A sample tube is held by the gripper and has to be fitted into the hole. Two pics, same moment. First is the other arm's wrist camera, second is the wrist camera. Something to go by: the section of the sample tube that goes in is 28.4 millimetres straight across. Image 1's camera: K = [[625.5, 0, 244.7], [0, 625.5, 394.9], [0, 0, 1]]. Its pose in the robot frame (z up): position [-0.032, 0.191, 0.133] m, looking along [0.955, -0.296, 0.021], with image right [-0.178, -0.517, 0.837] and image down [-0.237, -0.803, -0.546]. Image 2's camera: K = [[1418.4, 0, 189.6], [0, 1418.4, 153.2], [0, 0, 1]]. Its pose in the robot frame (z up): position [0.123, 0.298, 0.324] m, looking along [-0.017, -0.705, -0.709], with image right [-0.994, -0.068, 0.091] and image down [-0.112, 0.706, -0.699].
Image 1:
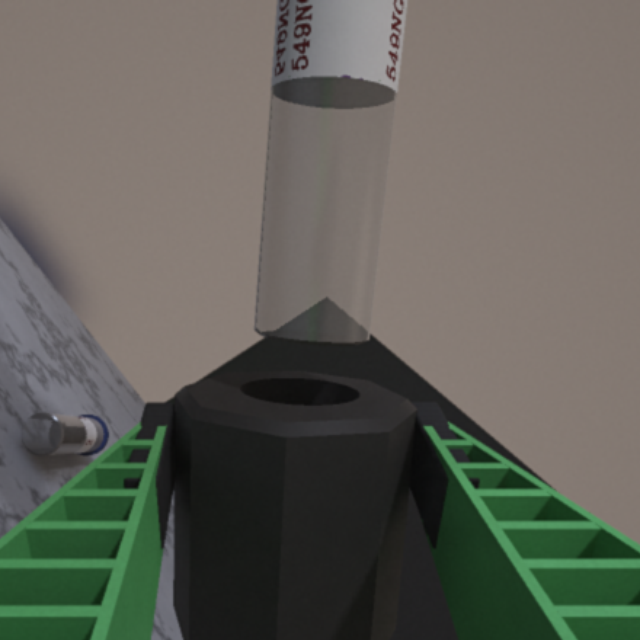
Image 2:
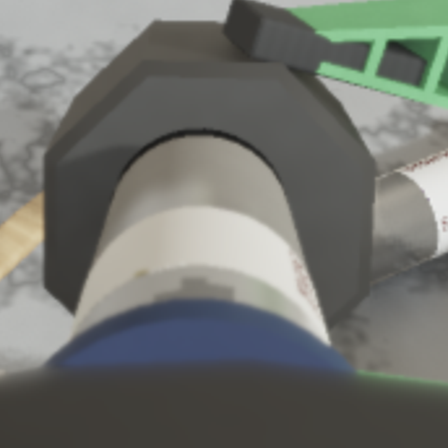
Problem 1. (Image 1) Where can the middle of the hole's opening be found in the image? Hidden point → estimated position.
(299, 390)

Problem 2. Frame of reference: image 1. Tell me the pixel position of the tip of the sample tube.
(310, 337)

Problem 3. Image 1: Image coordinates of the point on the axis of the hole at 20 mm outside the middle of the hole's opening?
(304, 310)

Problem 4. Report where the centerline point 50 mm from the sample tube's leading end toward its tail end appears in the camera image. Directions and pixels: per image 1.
(330, 120)

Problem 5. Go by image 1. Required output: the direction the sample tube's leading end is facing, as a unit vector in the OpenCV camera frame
[-0.07, 0.97, 0.22]

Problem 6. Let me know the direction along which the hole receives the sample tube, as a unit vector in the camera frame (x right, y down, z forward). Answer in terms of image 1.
[-0.03, 0.97, 0.24]

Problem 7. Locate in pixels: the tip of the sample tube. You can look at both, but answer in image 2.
(199, 223)

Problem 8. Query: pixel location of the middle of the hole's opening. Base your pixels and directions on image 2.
(198, 216)

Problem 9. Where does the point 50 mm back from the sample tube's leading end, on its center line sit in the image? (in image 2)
(198, 310)

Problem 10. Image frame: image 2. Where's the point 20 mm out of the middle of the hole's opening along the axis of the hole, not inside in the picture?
(198, 248)

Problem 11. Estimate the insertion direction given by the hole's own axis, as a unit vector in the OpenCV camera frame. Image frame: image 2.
[0.01, -0.20, 0.98]

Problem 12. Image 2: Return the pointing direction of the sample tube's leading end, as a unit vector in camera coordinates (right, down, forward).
[0.01, -0.16, 0.99]

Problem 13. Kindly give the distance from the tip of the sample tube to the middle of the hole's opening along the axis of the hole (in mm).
13 mm

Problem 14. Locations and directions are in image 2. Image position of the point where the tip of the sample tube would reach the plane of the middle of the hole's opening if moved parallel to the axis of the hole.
(199, 203)

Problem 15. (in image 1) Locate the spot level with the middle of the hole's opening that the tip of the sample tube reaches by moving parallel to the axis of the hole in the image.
(307, 390)

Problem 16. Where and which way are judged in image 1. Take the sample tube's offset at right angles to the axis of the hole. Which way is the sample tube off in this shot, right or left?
It's off to the right.

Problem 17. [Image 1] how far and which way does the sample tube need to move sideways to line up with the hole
2 mm left

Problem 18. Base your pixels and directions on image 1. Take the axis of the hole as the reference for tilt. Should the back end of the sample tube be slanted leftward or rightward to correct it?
It should be slanted leftward.

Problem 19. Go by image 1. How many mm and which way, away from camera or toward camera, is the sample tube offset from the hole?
1 mm away from the camera.

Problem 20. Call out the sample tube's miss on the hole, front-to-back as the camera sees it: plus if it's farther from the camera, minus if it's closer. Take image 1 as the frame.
+1 mm
